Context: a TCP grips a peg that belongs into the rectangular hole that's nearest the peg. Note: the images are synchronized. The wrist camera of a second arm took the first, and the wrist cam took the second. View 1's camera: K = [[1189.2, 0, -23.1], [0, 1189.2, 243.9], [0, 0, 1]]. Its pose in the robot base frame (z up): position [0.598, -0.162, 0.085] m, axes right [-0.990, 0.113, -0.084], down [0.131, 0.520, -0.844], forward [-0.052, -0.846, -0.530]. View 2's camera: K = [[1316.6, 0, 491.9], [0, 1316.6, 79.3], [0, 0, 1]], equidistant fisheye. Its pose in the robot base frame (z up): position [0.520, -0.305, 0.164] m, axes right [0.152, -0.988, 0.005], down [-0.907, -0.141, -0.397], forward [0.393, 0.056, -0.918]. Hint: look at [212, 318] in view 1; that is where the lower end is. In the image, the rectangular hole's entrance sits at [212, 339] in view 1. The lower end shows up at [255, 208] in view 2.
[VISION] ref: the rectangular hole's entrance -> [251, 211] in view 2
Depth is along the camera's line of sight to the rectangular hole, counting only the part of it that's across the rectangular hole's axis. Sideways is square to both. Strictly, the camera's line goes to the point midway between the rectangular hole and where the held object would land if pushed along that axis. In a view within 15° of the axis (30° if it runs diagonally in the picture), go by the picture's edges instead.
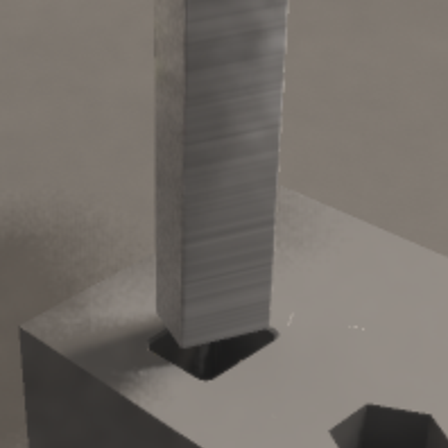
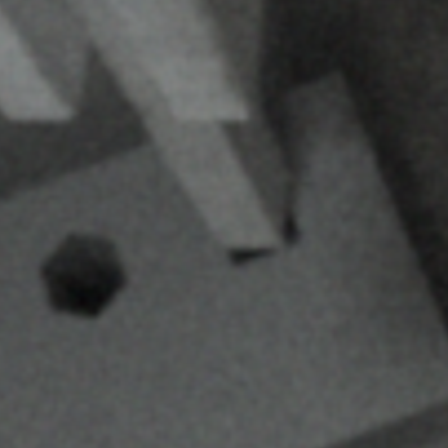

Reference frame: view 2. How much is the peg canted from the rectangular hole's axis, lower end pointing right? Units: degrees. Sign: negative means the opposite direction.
0
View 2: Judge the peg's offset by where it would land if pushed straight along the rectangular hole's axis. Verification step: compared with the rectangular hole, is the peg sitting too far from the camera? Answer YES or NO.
NO
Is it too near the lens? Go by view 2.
Yes
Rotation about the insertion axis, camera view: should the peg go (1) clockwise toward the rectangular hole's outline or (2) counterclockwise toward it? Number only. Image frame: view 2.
2
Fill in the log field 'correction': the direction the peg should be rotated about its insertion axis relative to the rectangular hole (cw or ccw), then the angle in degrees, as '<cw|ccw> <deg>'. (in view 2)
ccw 23
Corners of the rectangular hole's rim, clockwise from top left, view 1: [144, 344], [218, 300], [280, 334], [205, 381]
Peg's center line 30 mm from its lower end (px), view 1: [218, 74]
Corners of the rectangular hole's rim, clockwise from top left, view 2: [204, 182], [269, 157], [300, 239], [233, 265]
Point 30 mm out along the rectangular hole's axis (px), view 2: [206, 126]
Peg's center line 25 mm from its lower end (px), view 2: [219, 138]
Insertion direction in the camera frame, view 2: [0.00, 0.40, 0.92]
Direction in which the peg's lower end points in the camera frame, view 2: [-0.01, 0.40, 0.92]
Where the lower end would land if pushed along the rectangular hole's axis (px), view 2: [258, 213]
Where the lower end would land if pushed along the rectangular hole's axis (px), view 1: [211, 334]
